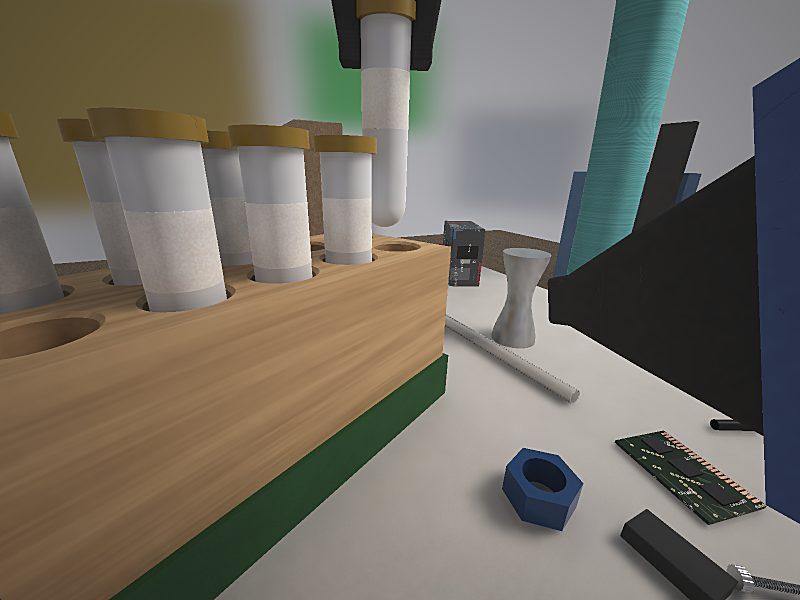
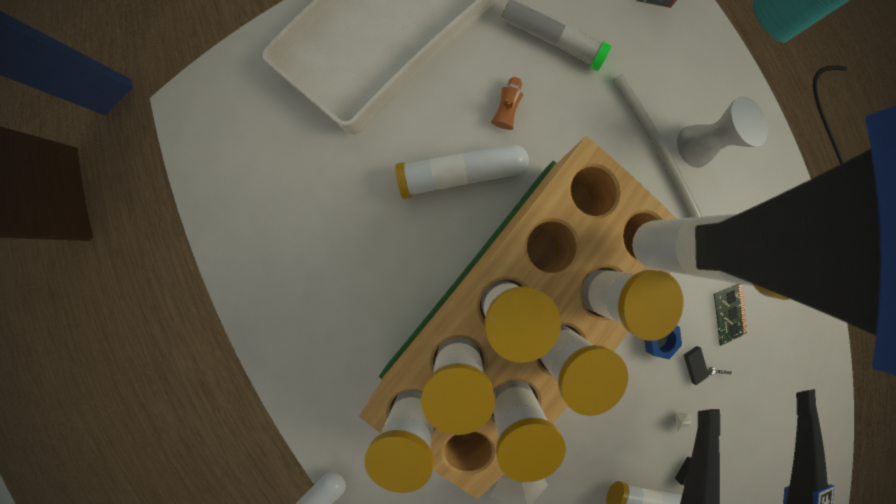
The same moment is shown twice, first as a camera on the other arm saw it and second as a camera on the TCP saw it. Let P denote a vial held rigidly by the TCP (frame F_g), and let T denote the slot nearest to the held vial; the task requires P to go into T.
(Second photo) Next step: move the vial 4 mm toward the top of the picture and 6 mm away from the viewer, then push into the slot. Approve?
Not yet. Tilt the vial's tail end 2° toward the top of the picture, pivoting on its tip. Then make that move, and push it straight in.

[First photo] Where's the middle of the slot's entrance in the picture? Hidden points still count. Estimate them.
(395, 245)

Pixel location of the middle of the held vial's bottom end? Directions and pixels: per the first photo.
(384, 226)

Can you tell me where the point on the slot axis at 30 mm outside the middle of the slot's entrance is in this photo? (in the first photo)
(396, 185)

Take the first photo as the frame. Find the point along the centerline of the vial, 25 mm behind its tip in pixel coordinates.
(384, 172)

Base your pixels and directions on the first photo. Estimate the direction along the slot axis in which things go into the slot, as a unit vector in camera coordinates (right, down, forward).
[-0.02, 0.93, 0.36]

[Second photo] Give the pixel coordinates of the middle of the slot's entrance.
(645, 236)

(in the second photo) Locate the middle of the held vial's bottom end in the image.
(645, 244)

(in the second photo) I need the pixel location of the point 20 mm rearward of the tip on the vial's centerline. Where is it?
(667, 245)

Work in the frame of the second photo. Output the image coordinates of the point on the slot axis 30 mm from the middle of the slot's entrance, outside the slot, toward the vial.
(678, 233)

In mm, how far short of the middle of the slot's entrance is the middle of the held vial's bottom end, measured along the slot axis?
11 mm

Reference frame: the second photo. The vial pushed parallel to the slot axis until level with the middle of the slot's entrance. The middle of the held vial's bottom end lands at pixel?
(635, 244)

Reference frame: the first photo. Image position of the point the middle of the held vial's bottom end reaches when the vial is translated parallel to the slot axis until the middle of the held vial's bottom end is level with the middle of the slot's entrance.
(384, 247)

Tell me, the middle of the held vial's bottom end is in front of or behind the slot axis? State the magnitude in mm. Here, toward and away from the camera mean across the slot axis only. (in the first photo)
4 mm in front
